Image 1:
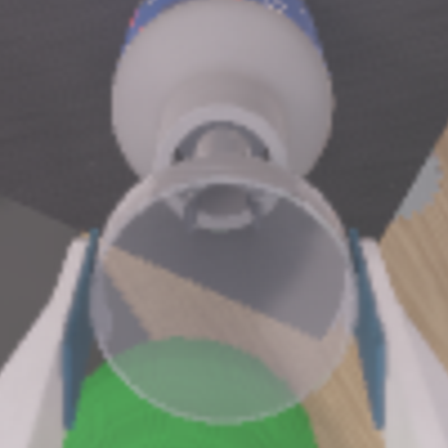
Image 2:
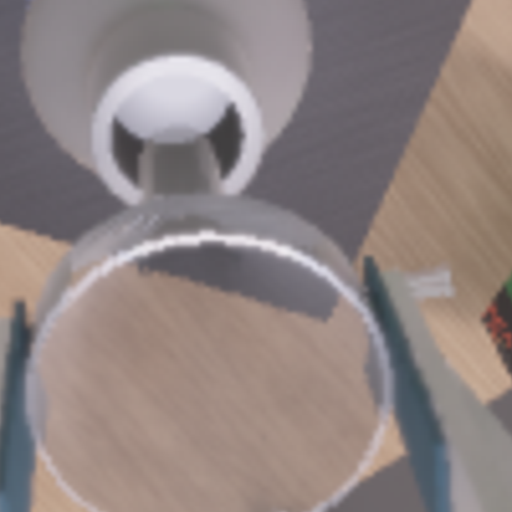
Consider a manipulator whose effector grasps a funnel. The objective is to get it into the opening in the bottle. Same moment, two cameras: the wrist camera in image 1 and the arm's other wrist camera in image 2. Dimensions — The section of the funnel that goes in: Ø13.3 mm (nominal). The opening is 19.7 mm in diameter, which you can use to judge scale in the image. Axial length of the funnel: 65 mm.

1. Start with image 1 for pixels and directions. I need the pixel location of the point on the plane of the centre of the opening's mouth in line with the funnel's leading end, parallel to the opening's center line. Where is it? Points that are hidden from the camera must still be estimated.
(223, 153)

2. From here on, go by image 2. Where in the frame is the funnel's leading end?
(177, 158)

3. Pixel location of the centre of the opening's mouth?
(176, 138)

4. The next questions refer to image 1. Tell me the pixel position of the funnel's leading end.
(223, 154)

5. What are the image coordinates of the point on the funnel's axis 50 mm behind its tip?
(223, 260)

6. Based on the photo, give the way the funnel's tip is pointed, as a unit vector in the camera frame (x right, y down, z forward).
[0.00, -0.28, 0.96]

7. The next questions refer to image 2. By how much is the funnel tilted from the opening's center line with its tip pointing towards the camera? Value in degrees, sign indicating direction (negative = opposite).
0

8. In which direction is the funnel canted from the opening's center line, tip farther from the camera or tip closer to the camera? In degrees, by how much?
0°

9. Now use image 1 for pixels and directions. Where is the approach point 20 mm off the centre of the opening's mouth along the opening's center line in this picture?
(221, 208)

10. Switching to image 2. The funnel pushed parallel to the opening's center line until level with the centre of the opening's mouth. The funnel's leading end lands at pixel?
(177, 158)

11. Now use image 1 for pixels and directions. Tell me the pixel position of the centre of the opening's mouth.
(221, 169)

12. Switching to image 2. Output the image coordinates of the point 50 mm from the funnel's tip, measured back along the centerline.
(198, 327)

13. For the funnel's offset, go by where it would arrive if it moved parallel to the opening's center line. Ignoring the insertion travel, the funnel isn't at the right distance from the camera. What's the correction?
Bring it closer to the camera.

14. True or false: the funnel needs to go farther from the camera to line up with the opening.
False
